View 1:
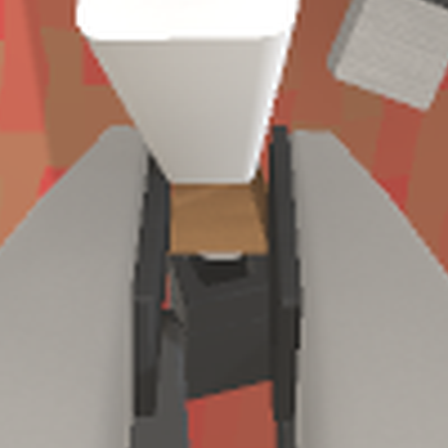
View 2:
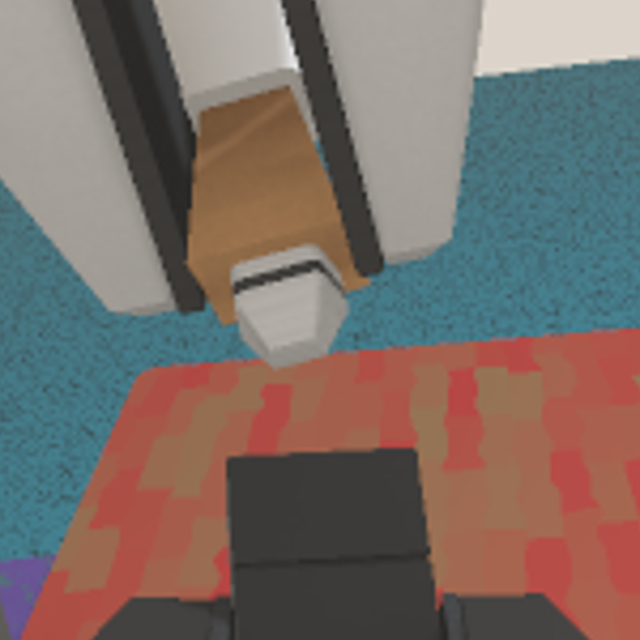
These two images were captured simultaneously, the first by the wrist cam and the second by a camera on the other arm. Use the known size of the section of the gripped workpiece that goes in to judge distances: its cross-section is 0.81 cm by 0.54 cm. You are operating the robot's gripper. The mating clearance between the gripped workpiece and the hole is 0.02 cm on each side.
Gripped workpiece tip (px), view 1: (223, 250)
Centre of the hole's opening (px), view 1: (222, 263)
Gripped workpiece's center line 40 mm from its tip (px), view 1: (198, 42)
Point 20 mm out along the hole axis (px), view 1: (225, 175)
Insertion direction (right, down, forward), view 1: [-0.02, 0.59, 0.80]
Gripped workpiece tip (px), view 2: (295, 353)
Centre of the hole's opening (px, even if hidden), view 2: (317, 482)
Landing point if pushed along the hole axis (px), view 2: (305, 462)
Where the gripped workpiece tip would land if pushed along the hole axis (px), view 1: (221, 285)

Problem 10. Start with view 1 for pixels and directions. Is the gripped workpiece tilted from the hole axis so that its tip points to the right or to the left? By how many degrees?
Right, 4.4°

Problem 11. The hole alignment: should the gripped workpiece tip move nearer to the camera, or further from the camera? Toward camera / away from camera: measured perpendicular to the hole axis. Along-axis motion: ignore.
Further

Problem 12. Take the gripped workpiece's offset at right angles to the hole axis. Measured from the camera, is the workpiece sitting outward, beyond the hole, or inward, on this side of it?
Inward

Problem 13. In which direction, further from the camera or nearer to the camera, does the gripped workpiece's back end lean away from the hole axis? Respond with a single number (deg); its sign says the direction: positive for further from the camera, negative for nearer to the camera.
-0.9

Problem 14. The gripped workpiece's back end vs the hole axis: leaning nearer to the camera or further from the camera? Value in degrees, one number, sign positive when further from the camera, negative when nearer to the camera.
-0.9

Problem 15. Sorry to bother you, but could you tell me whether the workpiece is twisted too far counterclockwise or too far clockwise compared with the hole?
Clockwise

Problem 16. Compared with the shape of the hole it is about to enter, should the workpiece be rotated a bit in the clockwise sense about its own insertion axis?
No
